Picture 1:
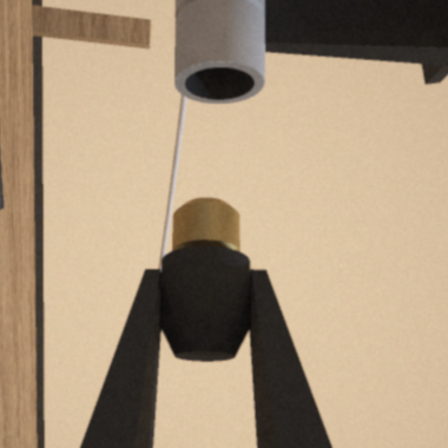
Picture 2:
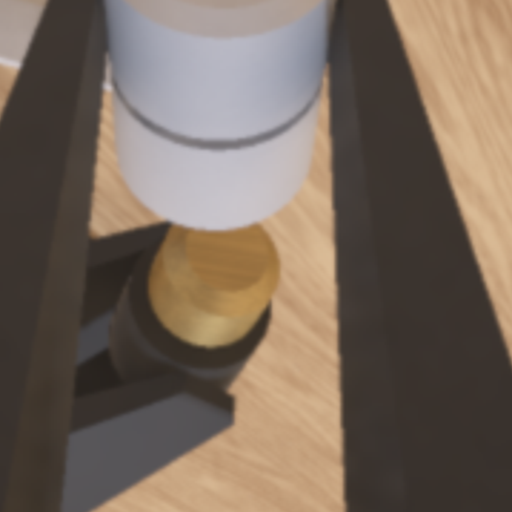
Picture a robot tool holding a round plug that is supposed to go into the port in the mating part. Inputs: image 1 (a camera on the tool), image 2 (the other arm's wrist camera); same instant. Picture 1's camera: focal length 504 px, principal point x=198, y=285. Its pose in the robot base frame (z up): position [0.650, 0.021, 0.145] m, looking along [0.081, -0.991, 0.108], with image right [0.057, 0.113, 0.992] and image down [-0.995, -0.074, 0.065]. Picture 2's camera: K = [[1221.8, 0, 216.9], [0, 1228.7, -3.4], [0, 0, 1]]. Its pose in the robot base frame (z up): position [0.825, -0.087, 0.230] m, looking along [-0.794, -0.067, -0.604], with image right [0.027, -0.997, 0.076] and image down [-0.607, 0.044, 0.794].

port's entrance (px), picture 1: x=219, y=84
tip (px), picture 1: x=206, y=208
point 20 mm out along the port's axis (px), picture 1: x=219, y=165
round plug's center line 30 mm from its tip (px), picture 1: x=205, y=329
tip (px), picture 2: x=227, y=251
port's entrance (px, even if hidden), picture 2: x=214, y=142
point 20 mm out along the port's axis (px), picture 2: x=210, y=233
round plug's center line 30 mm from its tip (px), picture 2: x=175, y=343
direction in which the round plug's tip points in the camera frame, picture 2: [0.25, -0.61, -0.75]
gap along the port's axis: 29.8 mm
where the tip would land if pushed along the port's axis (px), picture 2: x=235, y=120
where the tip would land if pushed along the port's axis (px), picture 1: x=207, y=88
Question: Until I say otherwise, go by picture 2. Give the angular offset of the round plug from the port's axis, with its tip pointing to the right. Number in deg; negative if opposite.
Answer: +13
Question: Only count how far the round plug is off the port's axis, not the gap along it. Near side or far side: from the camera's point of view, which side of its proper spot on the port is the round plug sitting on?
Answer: Far side
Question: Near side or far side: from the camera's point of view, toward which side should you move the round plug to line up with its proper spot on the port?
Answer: Near side
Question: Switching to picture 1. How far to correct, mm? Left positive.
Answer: -3.0 mm
